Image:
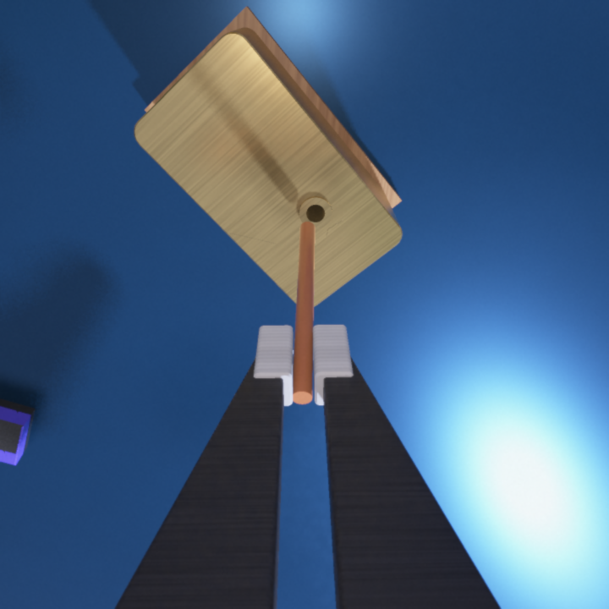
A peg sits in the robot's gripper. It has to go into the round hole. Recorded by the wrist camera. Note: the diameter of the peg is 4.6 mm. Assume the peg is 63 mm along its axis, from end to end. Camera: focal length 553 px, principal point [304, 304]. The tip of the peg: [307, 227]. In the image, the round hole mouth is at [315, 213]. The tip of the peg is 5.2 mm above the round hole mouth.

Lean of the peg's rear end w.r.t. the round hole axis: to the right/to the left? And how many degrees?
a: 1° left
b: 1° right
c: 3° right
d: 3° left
d

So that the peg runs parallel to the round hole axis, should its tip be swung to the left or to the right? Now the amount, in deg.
left, 3°

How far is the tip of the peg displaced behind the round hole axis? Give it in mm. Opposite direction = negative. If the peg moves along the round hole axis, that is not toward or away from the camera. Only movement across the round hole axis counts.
3

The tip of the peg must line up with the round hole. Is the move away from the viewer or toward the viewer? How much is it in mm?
toward, 3 mm

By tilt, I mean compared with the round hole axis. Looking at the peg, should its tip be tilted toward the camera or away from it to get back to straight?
away
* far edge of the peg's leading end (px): [308, 233]
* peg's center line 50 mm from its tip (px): [303, 351]
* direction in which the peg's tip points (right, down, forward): [0.02, -0.69, 0.72]
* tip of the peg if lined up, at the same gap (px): [316, 219]
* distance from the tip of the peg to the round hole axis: 4 mm
